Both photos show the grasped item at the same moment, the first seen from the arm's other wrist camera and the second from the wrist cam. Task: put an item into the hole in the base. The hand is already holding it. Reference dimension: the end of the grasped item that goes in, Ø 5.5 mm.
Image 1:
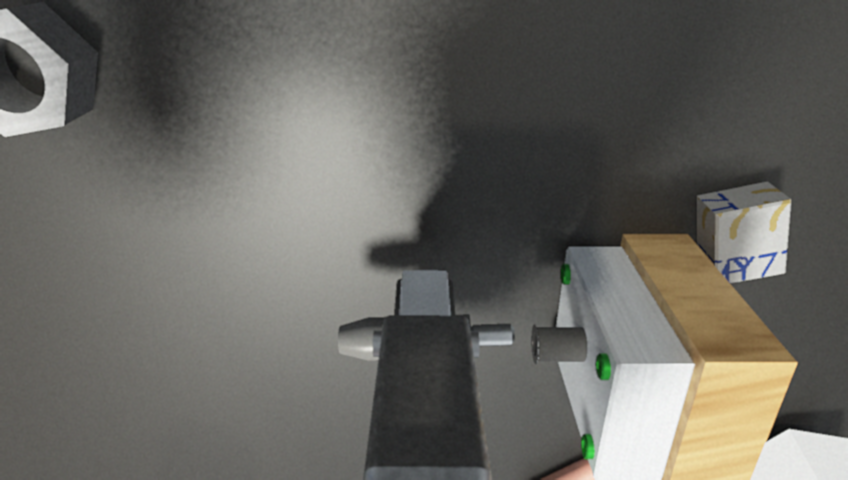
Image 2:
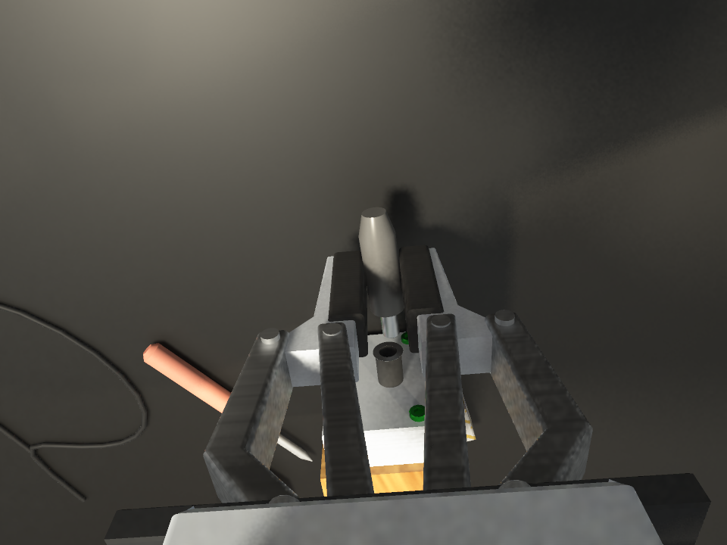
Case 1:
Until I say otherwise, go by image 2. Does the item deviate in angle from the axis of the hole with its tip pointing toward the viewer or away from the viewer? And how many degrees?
0°
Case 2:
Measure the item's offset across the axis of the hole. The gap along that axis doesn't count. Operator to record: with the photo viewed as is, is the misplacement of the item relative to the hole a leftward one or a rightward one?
Rightward
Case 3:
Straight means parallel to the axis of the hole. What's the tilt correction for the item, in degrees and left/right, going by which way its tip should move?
2° left
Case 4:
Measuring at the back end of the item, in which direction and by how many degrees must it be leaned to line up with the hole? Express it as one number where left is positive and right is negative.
-2°
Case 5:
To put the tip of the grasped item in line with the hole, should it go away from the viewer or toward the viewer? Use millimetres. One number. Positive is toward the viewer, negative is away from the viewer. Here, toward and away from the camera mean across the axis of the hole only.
1.9
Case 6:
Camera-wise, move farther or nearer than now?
Nearer
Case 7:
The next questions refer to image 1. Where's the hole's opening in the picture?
(535, 344)
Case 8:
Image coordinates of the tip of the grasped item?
(513, 334)
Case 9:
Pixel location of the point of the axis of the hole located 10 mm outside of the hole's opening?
(495, 344)
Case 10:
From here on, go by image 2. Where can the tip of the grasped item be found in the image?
(391, 334)
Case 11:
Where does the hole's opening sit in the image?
(387, 351)
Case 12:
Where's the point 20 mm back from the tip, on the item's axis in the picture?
(384, 283)
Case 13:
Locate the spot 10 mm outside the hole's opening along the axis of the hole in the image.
(385, 326)
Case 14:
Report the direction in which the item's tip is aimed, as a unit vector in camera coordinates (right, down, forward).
[0.14, 0.85, 0.50]
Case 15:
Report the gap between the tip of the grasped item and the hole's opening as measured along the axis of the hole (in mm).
5.2 mm
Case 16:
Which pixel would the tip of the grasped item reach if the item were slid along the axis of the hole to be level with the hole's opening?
(392, 347)
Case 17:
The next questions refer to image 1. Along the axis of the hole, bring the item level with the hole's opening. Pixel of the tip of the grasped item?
(534, 334)
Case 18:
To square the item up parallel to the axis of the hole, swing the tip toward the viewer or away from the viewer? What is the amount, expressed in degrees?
Away, 1°
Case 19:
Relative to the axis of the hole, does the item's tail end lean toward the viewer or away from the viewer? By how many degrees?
Away, 1°
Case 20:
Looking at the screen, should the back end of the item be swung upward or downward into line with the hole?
upward
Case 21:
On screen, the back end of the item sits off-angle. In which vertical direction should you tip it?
Up
